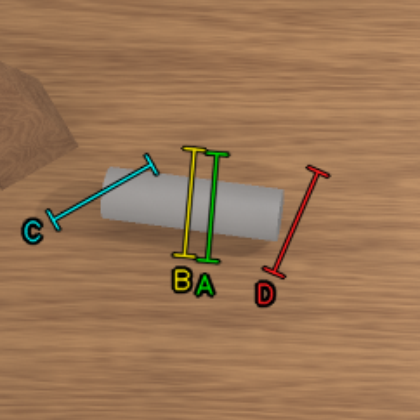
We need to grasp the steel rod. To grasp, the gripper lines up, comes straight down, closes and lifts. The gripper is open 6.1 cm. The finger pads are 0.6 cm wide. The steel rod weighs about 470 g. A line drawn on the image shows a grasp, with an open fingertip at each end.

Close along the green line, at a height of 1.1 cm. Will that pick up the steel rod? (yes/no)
yes
